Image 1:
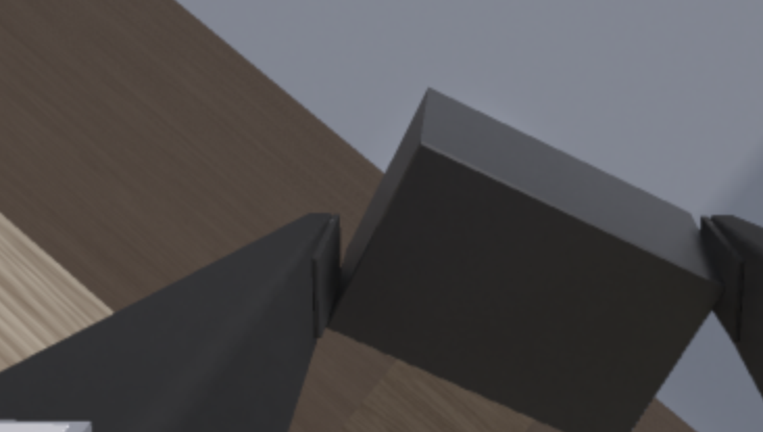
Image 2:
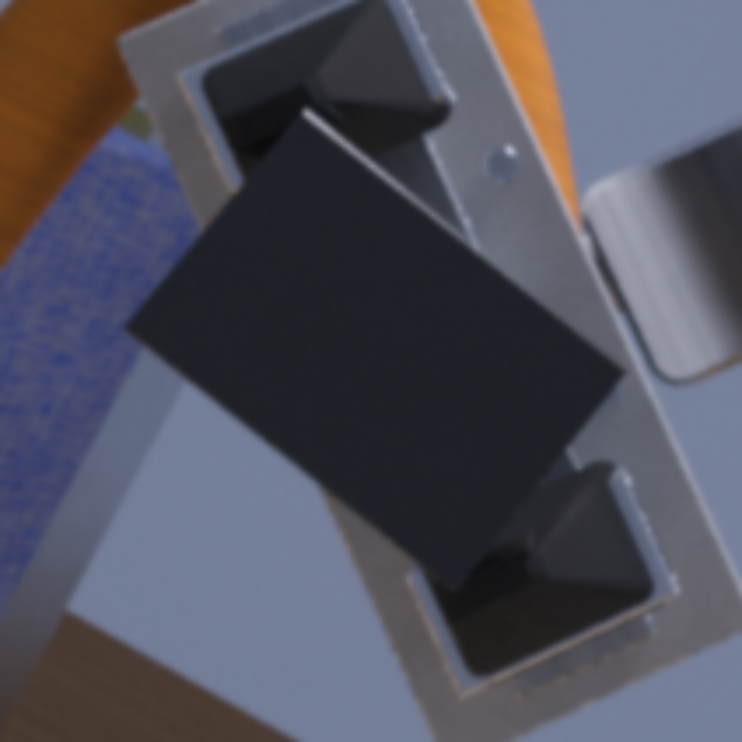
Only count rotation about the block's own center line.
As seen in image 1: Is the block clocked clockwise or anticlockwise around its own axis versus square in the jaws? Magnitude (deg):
27 degrees clockwise
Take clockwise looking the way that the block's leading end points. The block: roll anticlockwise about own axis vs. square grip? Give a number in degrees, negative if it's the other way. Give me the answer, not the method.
-27
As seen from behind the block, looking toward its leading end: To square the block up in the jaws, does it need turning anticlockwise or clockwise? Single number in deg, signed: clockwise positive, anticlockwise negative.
-27
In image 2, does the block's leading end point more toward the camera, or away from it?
toward
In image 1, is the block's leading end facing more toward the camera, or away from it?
away
